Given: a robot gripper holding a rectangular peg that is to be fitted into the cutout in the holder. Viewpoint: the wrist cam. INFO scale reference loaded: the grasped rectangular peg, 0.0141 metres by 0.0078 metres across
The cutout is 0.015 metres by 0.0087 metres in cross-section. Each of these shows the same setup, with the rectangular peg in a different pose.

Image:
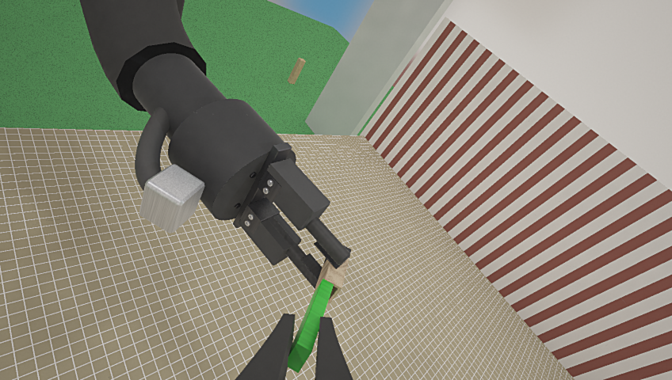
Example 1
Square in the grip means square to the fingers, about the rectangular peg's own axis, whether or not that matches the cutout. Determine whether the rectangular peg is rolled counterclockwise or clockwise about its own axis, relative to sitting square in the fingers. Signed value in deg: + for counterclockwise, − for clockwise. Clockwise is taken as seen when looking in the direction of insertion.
-22.7
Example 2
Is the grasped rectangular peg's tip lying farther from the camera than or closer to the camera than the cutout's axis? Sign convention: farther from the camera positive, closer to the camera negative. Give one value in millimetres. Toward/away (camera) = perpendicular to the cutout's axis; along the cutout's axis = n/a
-3.8
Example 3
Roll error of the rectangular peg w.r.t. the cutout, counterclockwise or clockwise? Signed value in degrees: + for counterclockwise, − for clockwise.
1.0
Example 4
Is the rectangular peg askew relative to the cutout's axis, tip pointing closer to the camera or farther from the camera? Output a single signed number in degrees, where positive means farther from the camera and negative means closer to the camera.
18.1
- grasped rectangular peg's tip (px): (323, 289)
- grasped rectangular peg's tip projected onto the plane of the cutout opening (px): (324, 286)
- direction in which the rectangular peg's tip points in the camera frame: [0.16, -0.22, 0.96]

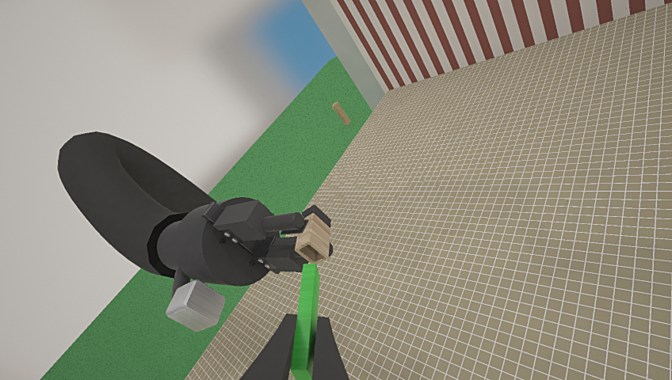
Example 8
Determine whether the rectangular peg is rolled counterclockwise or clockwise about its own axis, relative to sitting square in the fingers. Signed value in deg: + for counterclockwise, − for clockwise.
13.9
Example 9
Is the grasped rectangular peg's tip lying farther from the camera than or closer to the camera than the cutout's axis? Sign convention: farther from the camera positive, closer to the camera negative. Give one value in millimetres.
1.3
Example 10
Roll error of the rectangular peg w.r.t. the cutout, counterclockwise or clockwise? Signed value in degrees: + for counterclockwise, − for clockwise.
-30.9
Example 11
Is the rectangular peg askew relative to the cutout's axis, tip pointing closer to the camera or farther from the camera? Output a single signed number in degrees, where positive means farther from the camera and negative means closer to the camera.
-3.6
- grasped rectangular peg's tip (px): (311, 270)
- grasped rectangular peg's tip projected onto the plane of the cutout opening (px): (313, 255)
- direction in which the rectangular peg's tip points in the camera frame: [0.02, -0.64, 0.77]

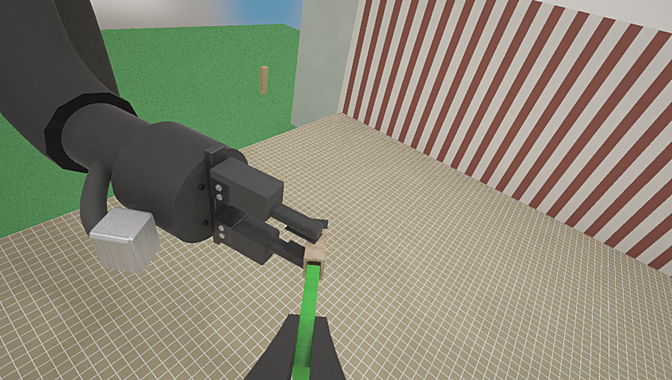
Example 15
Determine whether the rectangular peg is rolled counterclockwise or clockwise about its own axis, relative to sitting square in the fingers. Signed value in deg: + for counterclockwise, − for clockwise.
0.0
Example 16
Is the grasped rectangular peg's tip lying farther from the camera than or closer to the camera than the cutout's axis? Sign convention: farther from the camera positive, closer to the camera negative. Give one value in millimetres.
0.0
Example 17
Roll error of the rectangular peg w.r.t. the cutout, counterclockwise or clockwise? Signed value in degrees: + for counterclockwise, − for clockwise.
0.0
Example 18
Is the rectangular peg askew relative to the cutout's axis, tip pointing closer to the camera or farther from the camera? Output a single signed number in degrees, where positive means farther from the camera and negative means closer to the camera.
0.0
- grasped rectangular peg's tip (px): (313, 272)
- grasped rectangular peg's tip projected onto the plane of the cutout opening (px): (313, 269)
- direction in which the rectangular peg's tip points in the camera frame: [0.04, -0.59, 0.81]

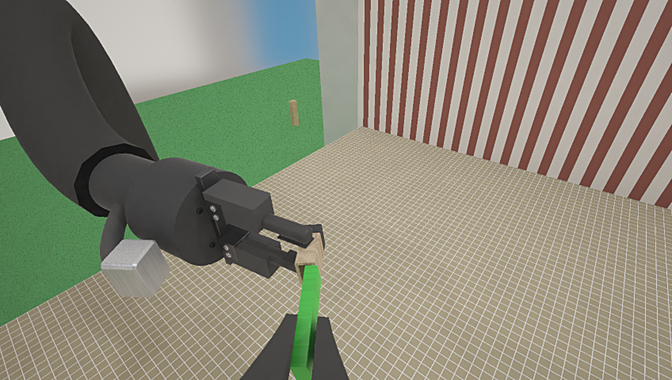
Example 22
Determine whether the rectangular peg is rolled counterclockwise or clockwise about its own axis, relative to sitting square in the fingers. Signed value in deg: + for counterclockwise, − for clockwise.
13.9
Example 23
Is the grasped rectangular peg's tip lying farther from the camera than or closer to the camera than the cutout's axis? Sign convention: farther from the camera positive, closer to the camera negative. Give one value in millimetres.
-2.6
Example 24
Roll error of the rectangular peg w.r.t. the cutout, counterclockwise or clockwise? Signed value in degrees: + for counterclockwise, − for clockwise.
1.0
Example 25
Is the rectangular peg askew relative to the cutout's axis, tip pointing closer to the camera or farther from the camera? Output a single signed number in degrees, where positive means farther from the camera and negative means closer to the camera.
-2.8
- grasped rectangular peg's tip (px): (313, 273)
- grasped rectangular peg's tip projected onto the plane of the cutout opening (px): (313, 271)
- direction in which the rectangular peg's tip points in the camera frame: [0.04, -0.59, 0.81]

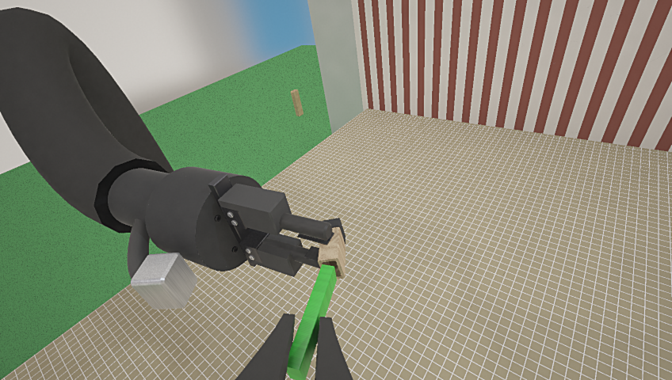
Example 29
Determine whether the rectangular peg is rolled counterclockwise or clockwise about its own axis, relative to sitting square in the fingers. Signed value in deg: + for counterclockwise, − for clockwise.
12.1
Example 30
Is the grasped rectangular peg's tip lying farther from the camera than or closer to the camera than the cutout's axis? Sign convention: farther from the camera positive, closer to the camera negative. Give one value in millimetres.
-1.4
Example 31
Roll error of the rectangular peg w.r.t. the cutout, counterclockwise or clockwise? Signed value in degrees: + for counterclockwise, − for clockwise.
-8.0
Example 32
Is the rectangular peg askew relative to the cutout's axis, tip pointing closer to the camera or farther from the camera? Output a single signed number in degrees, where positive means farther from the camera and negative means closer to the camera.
-4.9
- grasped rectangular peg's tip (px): (329, 272)
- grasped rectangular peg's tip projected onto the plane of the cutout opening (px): (329, 268)
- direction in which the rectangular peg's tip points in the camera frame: [0.27, -0.62, 0.74]

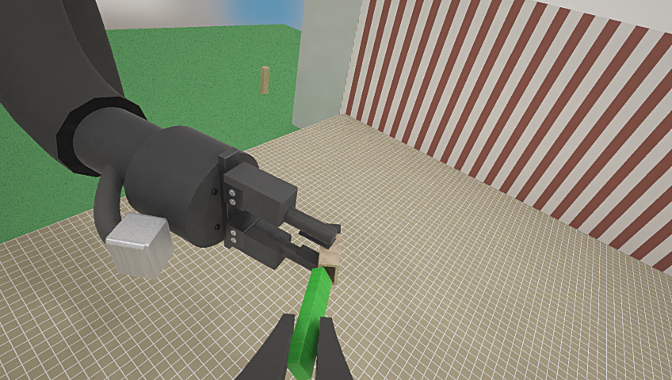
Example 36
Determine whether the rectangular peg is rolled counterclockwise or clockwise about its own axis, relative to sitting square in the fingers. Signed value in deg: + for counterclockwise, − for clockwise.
28.6
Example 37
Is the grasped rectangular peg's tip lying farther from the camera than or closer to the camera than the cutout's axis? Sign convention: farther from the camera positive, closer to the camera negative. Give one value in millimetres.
0.0
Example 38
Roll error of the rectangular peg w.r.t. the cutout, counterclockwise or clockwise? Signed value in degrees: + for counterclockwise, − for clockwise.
28.7
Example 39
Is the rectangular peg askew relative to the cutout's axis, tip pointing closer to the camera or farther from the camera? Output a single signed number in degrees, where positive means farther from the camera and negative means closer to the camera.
3.1
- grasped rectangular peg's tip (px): (322, 275)
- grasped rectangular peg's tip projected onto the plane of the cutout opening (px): (322, 274)
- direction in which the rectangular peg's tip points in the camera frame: [0.16, -0.53, 0.83]
